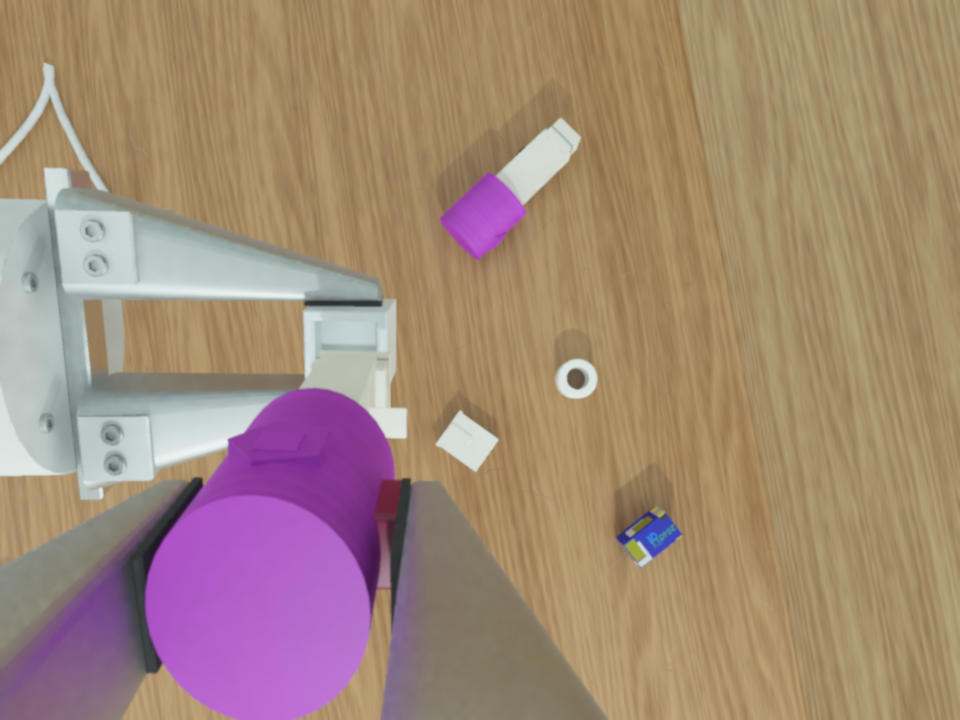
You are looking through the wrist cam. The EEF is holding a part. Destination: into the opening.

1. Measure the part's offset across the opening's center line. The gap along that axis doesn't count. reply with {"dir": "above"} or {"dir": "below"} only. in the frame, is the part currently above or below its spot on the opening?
{"dir": "below"}

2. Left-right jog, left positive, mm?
5.4 mm

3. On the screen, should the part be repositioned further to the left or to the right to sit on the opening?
It should be repositioned further to the left.

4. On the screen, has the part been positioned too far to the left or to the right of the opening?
It has been positioned too far to the right.

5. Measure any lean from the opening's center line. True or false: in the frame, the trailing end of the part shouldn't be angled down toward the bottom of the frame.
True
